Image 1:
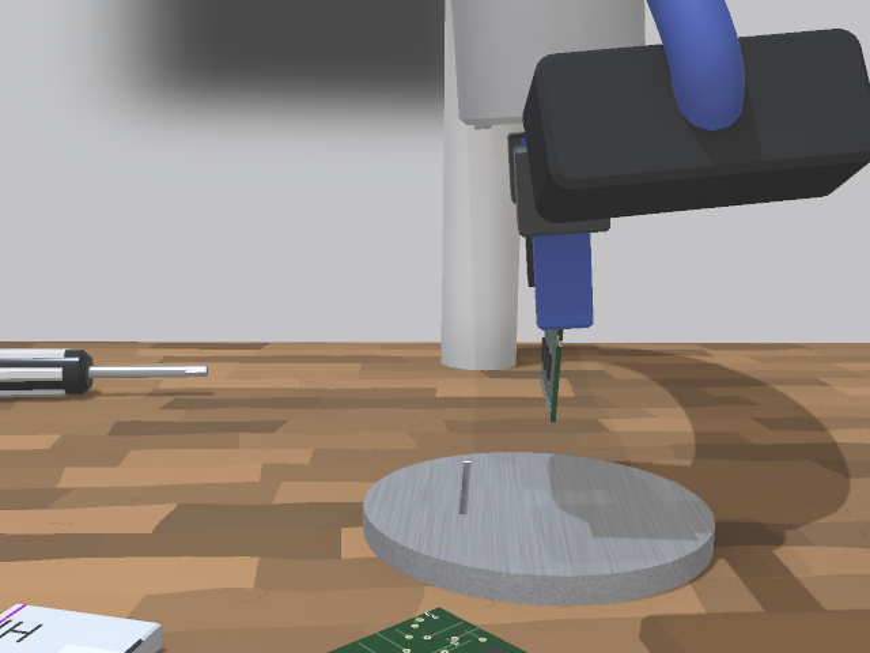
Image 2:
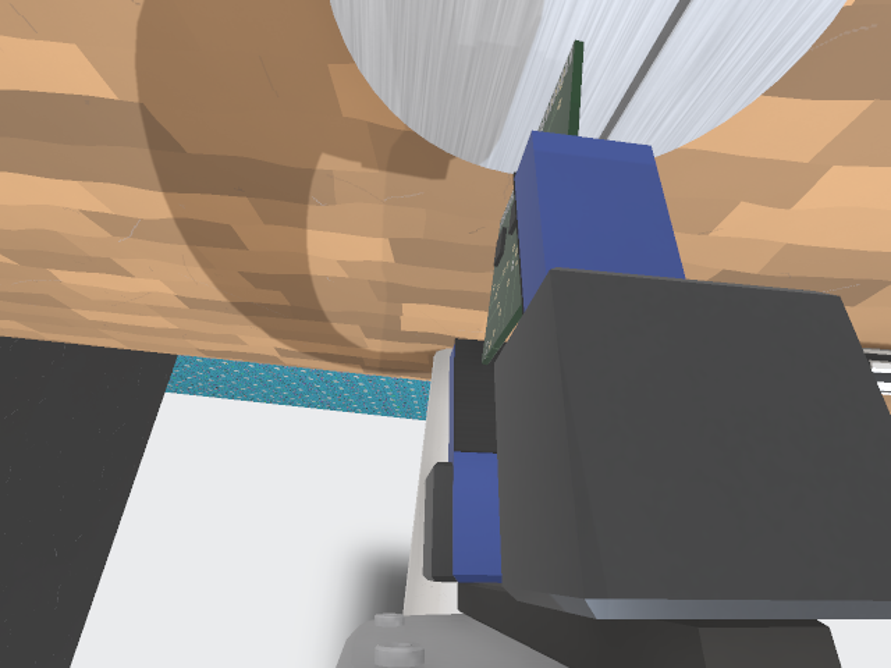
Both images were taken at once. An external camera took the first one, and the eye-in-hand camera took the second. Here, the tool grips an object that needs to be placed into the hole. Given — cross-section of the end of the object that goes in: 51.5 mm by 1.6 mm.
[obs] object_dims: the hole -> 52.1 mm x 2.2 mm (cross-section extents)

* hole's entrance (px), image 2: (638, 79)
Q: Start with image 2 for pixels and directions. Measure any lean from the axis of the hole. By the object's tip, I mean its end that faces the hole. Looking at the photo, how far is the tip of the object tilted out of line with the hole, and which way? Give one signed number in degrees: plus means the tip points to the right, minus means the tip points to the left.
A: 2°
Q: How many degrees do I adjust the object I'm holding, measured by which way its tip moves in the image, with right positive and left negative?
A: -2°
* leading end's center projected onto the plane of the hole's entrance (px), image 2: (537, 57)
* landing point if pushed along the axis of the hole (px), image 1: (544, 488)
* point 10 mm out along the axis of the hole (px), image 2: (640, 109)
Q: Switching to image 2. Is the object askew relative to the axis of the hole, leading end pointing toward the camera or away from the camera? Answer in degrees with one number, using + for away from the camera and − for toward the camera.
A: 1
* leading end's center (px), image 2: (532, 151)
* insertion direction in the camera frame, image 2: [0.11, -0.92, 0.37]
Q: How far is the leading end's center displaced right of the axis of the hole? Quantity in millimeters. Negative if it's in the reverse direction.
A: -23
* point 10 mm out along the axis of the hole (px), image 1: (466, 456)
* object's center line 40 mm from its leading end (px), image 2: (514, 318)
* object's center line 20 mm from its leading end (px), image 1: (552, 340)
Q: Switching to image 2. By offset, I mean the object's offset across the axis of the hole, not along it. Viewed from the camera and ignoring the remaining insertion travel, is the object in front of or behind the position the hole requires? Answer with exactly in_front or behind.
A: in_front
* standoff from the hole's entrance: 29 mm
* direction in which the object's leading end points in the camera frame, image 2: [0.15, -0.91, 0.38]
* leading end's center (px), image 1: (547, 401)
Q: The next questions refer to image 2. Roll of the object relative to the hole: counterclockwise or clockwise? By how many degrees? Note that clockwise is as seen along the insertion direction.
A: 0°
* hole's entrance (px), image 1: (465, 485)
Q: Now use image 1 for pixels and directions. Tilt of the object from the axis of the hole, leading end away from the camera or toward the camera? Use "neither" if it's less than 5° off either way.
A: neither
